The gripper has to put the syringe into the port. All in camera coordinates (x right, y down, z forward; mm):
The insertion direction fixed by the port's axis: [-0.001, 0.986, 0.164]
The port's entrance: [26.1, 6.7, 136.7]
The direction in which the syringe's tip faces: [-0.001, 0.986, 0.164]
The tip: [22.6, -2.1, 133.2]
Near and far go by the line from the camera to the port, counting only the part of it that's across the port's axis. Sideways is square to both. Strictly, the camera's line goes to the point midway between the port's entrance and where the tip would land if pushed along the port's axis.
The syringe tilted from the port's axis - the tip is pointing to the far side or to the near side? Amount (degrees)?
0 deg
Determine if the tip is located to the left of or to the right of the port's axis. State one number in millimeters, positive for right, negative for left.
-3.2
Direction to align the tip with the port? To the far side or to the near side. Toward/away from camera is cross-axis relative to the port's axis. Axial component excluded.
far side
